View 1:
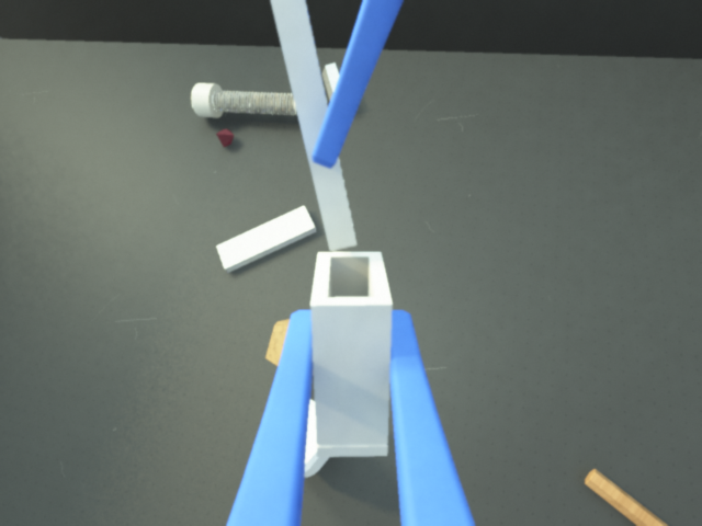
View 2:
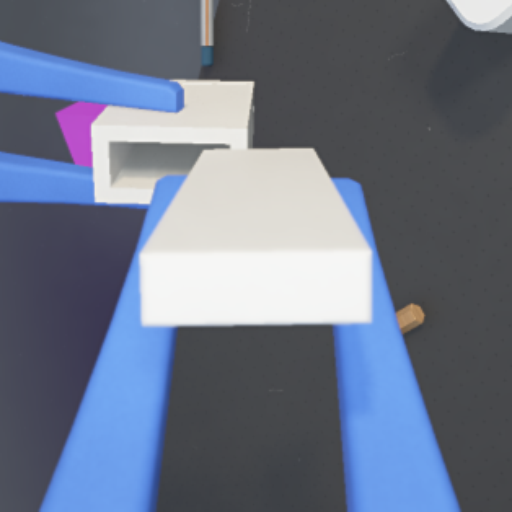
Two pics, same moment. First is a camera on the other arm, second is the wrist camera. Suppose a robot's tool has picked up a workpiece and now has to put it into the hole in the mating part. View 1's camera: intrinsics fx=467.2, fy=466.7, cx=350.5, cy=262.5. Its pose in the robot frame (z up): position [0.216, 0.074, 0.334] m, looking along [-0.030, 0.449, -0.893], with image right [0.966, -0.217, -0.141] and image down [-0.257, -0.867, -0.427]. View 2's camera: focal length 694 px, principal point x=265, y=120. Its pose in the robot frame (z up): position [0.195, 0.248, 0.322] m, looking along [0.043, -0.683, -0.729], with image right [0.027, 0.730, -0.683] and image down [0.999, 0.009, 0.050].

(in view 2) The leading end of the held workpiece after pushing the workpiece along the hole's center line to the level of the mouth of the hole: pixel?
x=259, y=160
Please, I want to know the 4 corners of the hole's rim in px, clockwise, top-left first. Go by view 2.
x=108, y=140, x=230, y=144, x=230, y=191, x=110, y=188
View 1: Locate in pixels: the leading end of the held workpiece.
x=342, y=236
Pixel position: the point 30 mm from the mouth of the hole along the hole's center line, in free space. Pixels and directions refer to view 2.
x=145, y=223
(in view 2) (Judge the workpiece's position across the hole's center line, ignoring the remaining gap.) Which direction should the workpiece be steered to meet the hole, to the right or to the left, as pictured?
It should be steered to the left.
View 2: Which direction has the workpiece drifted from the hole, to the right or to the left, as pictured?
It has drifted to the right.
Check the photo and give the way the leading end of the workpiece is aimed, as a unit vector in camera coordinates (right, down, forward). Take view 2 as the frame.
[-0.01, -0.09, 1.00]
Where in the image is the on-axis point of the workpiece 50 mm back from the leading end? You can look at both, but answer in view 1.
x=302, y=58
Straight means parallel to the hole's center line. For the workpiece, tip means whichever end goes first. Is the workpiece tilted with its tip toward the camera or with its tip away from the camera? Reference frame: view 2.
It's tilted 11° with its tip away from the camera.
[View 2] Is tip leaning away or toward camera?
away
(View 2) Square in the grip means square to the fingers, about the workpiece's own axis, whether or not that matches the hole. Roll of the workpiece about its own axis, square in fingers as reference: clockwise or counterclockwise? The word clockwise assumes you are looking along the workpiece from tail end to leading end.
counterclockwise
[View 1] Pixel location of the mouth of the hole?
x=350, y=274
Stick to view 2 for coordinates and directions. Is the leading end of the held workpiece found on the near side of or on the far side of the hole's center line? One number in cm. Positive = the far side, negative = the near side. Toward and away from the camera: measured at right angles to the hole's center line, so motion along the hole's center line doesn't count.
-0.7
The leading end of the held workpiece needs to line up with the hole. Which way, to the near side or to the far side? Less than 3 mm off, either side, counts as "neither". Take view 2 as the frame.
far side
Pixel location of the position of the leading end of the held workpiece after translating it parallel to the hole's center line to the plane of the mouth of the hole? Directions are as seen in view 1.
x=342, y=248
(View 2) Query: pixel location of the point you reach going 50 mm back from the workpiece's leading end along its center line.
x=257, y=219
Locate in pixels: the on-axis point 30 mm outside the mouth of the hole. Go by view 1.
x=349, y=158
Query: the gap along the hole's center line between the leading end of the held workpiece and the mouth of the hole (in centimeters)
0.4 cm
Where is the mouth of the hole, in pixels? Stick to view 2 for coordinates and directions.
x=169, y=166
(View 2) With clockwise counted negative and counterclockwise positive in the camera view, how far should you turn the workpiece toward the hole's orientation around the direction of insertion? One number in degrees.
-2°
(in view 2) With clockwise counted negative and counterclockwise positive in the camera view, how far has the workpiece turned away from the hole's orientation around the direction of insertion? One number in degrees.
+2°
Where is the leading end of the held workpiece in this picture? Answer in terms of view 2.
x=258, y=166
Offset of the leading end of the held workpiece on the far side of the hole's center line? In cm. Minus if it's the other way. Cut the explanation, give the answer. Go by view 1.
2.0
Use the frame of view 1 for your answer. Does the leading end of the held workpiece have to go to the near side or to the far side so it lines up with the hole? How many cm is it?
near side, 2.0 cm
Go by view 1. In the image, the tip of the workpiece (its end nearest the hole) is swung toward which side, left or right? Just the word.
right
